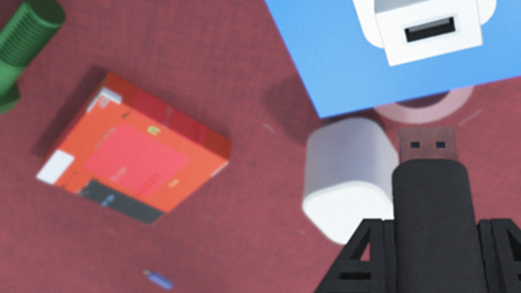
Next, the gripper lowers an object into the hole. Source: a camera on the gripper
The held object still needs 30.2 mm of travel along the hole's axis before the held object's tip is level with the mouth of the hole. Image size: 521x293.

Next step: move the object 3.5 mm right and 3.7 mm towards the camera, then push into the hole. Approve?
No. Swing the object's rear end 3 degrees away from the camera, pivoting on its tip. Twist it 16 degrees counterclockwise, as seen from its rear end. Then make that move, and slide it straight in.
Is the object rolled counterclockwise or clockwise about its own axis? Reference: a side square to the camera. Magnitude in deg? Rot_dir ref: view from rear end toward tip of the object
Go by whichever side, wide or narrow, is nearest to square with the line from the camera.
Clockwise, 10 degrees
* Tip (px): (424, 133)
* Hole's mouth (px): (429, 29)
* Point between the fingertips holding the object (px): (434, 225)
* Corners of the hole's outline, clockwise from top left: (402, 28), (453, 15), (456, 31), (406, 43)
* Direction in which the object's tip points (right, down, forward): [0.03, -0.79, 0.61]
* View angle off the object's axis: 44 degrees
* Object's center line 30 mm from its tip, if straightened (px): (435, 251)
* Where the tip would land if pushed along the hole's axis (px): (416, 44)
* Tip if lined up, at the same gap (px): (440, 119)
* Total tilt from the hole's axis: 3 degrees
